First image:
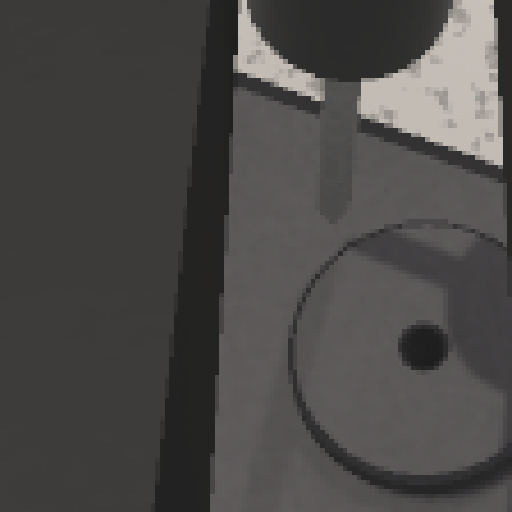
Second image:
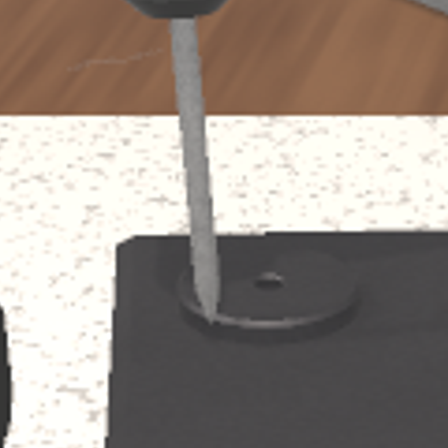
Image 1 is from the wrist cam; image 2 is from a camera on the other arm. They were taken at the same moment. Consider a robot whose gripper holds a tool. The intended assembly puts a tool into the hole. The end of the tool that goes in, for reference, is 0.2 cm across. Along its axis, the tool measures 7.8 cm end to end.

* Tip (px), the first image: (331, 222)
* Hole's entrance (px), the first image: (424, 346)
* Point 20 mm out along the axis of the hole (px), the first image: (403, 206)
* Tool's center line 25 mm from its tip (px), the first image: (346, 20)
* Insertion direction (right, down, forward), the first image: [0.07, 0.53, 0.85]
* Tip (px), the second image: (211, 323)
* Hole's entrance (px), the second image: (269, 282)
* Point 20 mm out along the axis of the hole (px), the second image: (264, 59)
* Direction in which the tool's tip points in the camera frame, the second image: [0.04, 0.92, 0.39]
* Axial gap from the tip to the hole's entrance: 0.2 mm
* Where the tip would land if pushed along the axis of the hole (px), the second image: (211, 324)
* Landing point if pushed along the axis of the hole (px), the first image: (331, 224)
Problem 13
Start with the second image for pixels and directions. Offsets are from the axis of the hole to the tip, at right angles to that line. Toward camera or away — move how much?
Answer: 7.8 mm away from the camera.
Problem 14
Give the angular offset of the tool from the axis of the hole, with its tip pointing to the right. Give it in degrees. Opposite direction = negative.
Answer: 3.5
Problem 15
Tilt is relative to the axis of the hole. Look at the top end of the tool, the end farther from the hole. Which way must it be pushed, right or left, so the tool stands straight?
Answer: Right
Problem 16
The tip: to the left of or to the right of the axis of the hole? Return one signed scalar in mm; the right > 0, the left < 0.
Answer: -4.9
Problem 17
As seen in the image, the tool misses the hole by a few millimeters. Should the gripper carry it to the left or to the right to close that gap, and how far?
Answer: To the right, 4.9 mm
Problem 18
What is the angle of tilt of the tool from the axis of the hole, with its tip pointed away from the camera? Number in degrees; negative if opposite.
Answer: -5.6
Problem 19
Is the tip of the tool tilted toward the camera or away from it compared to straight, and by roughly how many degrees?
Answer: Toward the camera, 5.6°
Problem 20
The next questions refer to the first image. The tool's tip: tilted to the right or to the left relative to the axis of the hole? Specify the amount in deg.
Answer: Left, 6.5°
